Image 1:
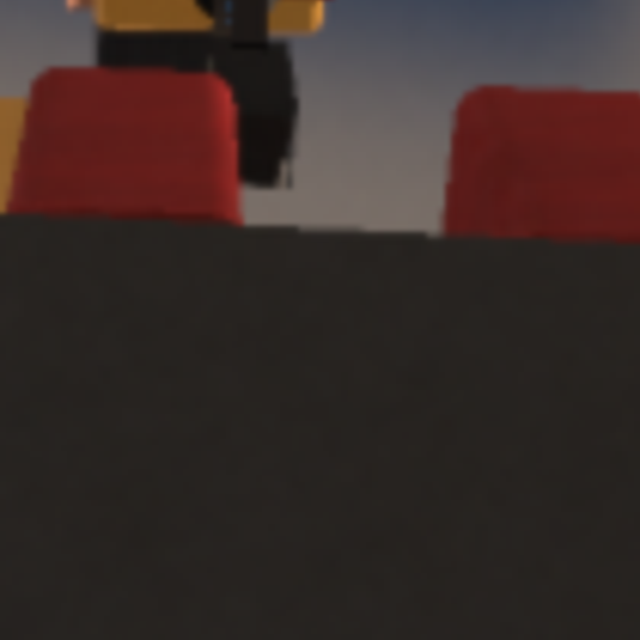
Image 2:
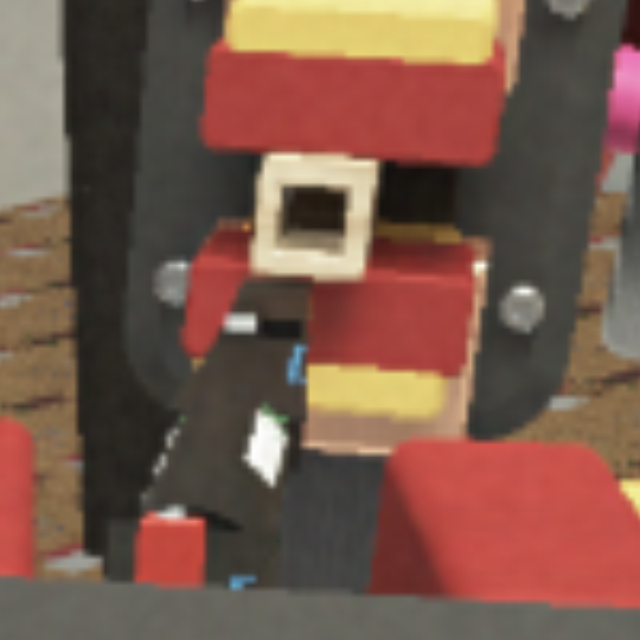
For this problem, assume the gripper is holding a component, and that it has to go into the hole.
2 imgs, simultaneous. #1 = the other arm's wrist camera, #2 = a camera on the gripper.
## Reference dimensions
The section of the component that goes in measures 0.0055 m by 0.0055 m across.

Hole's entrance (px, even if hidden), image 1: (312, 349)
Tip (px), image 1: (253, 151)
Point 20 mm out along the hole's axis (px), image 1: (293, 217)
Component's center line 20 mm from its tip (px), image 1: (244, 60)
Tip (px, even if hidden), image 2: (275, 311)
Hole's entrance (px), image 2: (312, 220)
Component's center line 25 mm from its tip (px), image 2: (253, 380)
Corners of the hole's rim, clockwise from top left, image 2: (282, 184), (349, 189), (341, 256), (275, 251)
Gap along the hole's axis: 33.7 mm
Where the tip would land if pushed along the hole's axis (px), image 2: (305, 241)
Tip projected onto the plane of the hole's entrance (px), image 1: (273, 355)
